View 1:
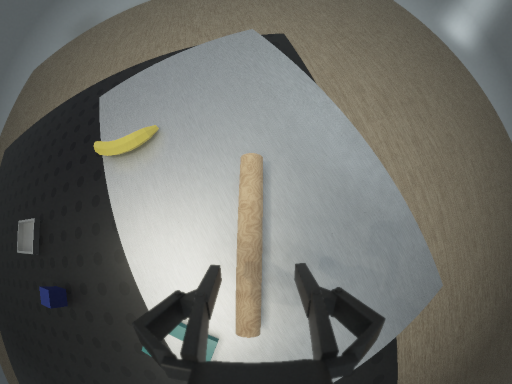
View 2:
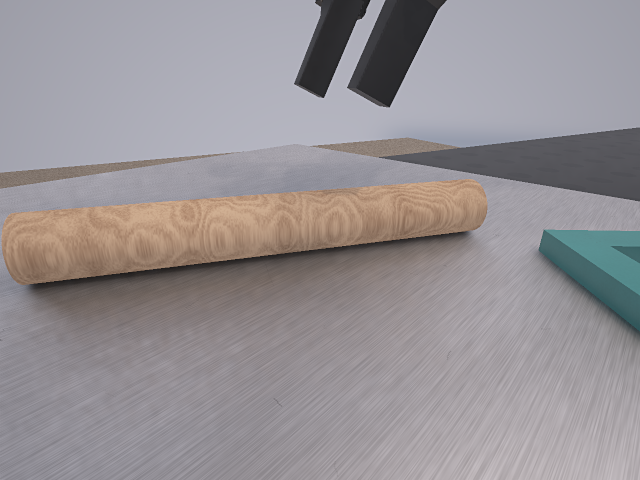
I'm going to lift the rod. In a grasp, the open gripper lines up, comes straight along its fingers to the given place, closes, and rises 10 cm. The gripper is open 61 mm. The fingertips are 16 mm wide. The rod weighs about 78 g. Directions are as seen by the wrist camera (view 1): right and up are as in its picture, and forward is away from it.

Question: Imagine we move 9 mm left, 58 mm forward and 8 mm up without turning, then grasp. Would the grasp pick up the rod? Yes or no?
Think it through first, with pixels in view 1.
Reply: Open fingertips: [221, 245] and [276, 245]
Their height above the table: 18 mm
Way in: clear.
The fingers overlap it by 14 mm from their tips.
Width at the pads: 27 mm
Once gripped, the pads press on it about 5° from head-on.
Weight: about 78 g
Center of mass: [249, 244]
The pads can hold that.
Answer: Yes
